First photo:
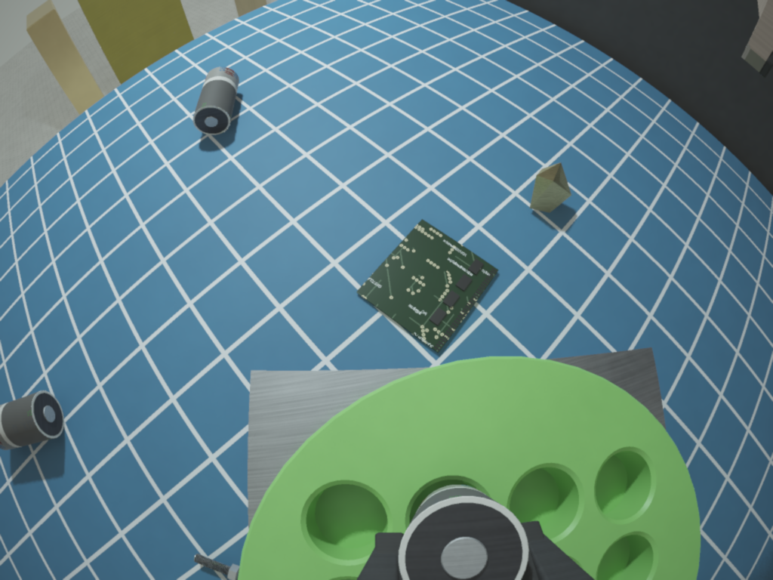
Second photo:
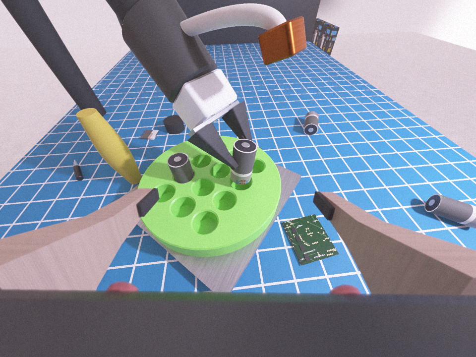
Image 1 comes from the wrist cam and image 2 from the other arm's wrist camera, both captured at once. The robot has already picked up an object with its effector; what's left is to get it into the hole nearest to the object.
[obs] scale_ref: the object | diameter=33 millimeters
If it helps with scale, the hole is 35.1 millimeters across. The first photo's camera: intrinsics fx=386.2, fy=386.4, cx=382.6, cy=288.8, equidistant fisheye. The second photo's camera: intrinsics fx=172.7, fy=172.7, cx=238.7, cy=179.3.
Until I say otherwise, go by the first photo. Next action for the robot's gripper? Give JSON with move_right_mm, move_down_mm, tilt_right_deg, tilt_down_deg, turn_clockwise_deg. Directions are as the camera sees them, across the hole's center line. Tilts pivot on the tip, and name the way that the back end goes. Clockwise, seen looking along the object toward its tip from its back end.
{"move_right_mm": -0.3, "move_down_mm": -0.4, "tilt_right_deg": 8, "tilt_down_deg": 2, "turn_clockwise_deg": 0}
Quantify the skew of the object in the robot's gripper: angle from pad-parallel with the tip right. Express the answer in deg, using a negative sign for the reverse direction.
8
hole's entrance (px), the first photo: (451, 518)
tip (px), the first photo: (455, 523)
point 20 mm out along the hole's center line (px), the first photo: (459, 527)
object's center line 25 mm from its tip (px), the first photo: (458, 533)
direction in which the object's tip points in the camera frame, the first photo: [0.15, 0.44, 0.89]
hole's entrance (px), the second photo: (240, 181)
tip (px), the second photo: (240, 177)
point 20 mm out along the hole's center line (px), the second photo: (240, 173)
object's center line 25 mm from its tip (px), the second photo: (242, 165)
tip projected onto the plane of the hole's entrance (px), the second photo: (240, 181)
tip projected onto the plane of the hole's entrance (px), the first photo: (451, 519)
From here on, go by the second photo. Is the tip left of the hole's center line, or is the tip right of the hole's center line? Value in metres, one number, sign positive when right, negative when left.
-0.0005
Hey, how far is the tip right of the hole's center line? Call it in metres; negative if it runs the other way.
-0.0005
